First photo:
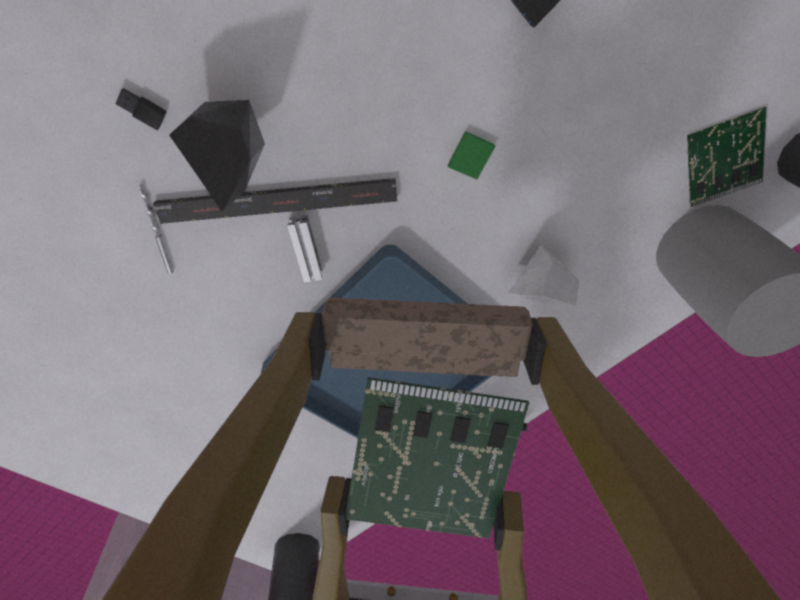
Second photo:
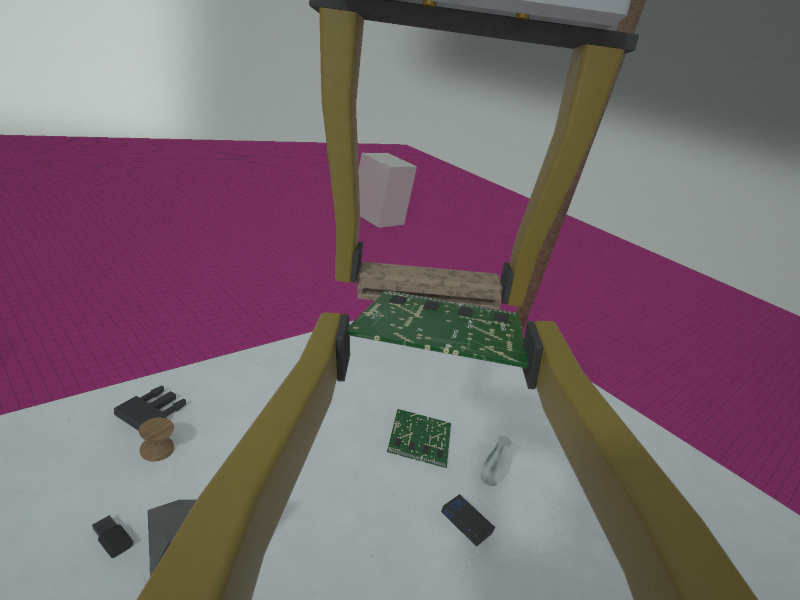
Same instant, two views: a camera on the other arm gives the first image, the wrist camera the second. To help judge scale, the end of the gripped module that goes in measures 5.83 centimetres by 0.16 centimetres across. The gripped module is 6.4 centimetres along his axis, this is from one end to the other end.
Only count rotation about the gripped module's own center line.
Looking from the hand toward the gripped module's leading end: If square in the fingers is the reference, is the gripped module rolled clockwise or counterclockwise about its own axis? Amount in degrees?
5.8° clockwise
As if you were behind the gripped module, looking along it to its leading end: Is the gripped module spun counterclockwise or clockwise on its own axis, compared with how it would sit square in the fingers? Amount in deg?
5.8° clockwise
